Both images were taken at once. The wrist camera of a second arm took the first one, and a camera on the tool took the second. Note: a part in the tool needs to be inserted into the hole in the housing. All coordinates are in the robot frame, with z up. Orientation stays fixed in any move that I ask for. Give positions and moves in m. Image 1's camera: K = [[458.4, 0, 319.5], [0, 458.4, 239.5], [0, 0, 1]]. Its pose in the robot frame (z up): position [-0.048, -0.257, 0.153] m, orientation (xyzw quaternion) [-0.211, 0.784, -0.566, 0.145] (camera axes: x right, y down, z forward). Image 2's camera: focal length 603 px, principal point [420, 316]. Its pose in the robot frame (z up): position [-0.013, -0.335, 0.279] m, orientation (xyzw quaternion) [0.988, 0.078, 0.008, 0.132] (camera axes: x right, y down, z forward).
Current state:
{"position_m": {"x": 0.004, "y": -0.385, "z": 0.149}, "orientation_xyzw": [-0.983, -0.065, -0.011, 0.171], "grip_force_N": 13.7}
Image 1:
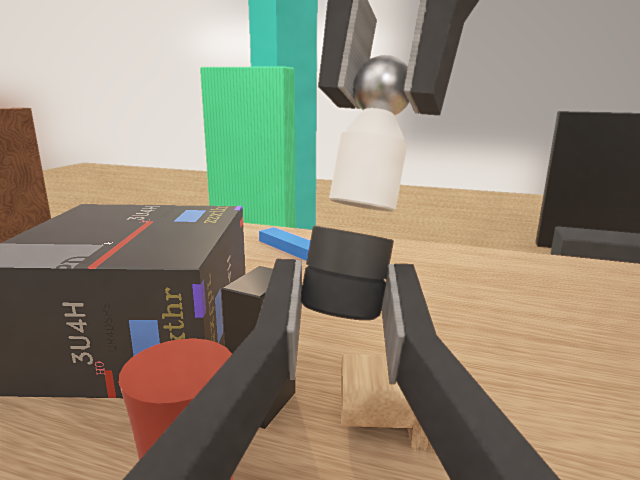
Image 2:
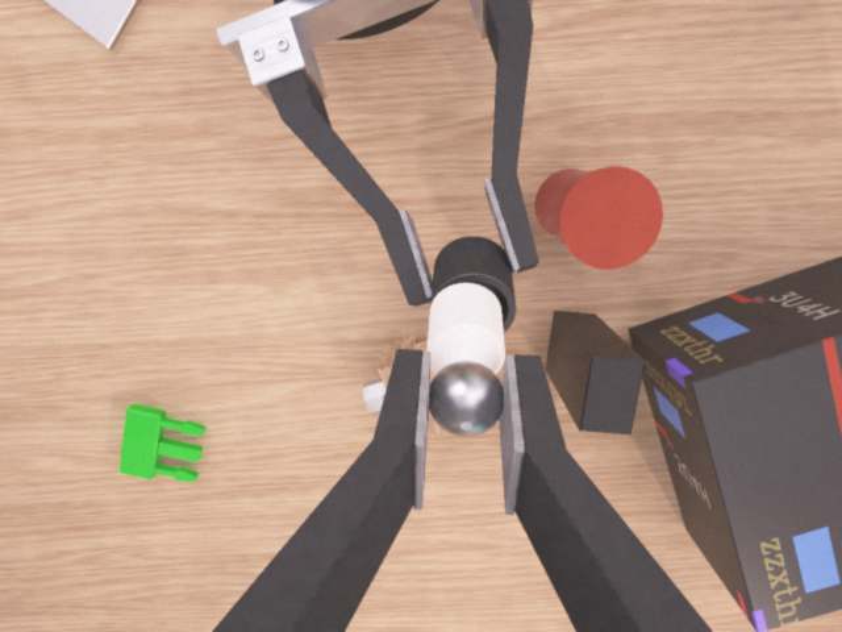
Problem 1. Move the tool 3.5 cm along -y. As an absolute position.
{"x": 0.004, "y": -0.420, "z": 0.149}
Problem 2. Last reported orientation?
[-0.983, -0.065, -0.011, 0.171]
